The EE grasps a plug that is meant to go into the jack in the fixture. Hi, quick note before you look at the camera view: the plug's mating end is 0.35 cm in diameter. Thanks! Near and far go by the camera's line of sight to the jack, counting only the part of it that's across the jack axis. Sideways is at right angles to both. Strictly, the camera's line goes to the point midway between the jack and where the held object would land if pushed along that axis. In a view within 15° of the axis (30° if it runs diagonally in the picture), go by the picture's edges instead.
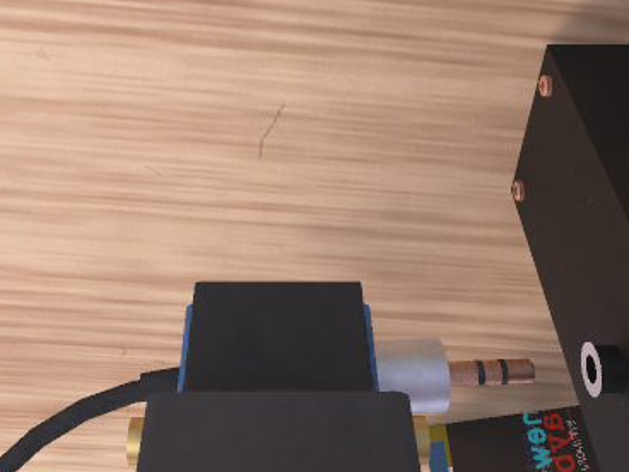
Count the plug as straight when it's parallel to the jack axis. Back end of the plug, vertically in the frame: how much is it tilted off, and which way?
2°, down
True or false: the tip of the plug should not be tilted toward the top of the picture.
True
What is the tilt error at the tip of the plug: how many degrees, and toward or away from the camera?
4° away from the camera
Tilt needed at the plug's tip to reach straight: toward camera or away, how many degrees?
Toward, 4°
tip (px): (531, 370)
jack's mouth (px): (591, 369)
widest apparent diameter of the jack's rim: 30 px
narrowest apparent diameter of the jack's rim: 10 px
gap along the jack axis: 8 mm
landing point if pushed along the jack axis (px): (586, 370)
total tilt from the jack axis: 4°
